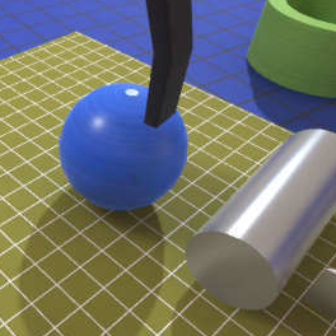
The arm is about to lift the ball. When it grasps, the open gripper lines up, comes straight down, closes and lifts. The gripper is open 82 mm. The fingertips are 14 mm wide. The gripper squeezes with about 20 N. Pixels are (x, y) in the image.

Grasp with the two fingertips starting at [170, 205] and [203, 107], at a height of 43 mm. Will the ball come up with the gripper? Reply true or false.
false
